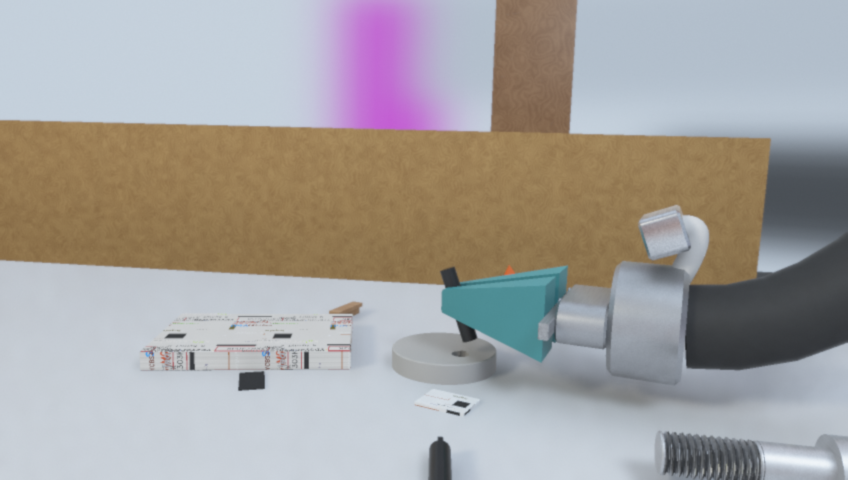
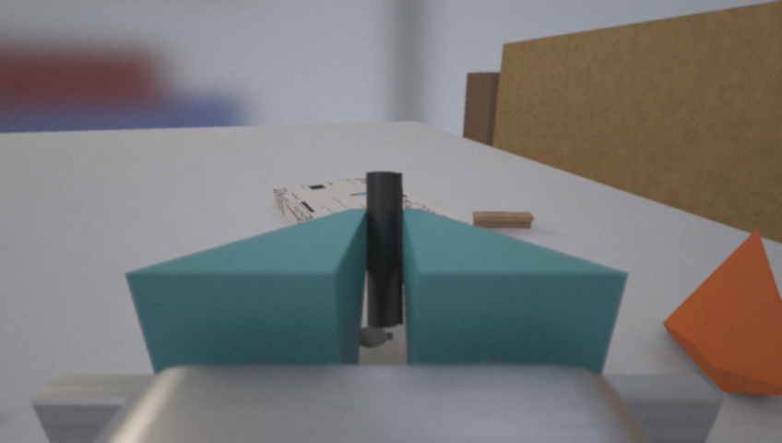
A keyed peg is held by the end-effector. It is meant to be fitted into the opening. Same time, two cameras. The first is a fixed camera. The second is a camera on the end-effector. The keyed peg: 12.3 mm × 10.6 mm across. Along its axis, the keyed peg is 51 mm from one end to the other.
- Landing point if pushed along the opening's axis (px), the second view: [382, 346]
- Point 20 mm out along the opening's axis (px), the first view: [461, 325]
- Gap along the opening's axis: 9.4 mm
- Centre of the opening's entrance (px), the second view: [371, 336]

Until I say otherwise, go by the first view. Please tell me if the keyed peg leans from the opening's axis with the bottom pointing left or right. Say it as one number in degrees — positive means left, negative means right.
-20
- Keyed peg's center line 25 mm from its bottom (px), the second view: [382, 249]
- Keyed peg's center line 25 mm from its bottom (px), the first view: [458, 304]

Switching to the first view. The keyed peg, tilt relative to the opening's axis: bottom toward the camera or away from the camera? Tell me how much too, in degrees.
Toward, 6°
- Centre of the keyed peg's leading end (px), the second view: [382, 323]

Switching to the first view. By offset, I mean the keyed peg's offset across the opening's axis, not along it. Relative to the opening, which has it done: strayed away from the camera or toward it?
away
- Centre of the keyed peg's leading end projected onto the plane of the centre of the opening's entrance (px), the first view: [469, 353]
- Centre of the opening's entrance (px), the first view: [460, 354]
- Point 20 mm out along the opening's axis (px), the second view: [370, 288]
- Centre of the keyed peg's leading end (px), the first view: [470, 339]
